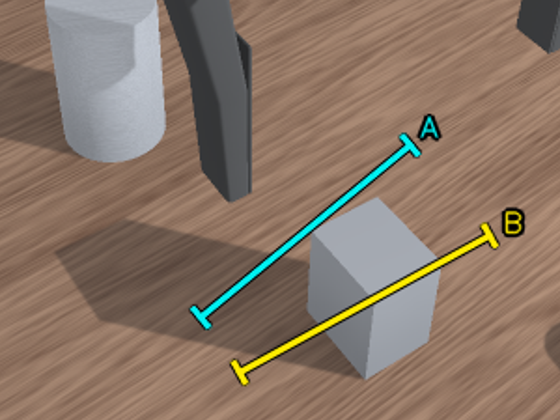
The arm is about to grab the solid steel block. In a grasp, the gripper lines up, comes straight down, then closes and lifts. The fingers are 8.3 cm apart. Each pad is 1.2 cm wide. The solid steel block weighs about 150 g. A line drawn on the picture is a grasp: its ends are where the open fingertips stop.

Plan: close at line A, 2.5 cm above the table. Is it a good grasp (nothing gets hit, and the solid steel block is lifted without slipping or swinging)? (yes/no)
no
